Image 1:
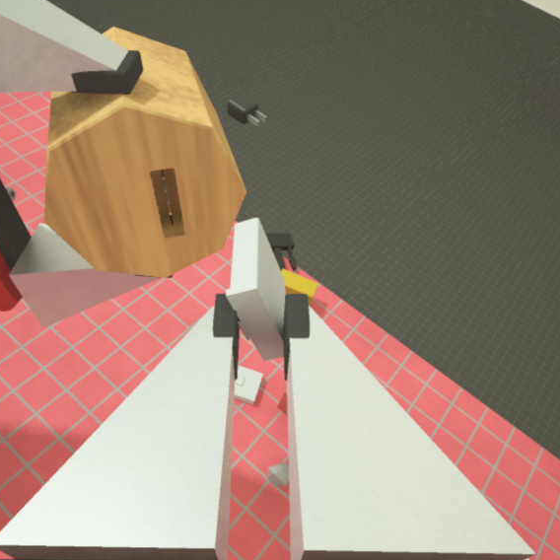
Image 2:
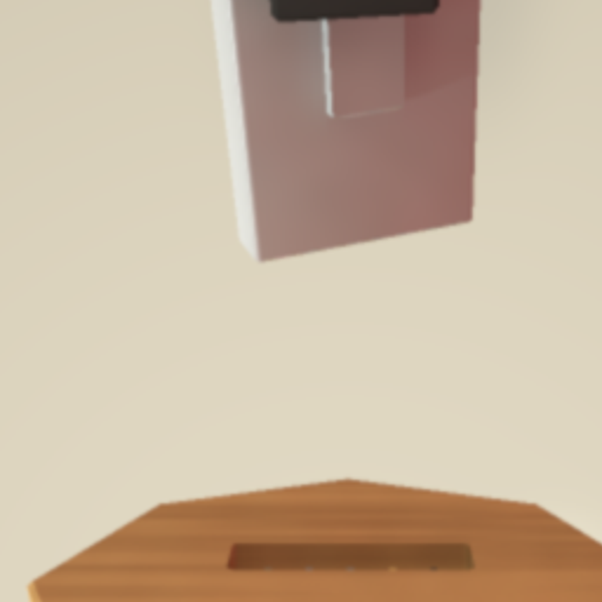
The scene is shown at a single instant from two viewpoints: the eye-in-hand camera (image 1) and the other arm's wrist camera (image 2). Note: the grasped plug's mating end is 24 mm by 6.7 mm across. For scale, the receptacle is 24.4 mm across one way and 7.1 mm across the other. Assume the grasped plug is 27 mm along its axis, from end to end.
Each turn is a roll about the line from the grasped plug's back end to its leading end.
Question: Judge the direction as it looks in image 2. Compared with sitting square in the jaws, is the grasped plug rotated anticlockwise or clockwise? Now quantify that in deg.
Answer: anticlockwise, 20°
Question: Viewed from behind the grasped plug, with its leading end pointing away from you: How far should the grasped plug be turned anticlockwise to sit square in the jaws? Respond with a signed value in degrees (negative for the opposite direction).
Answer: -20
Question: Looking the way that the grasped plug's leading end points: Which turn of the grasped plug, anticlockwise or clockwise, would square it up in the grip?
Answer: clockwise
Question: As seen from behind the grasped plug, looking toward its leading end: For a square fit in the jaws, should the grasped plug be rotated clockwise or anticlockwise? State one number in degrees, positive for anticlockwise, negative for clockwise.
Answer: -20
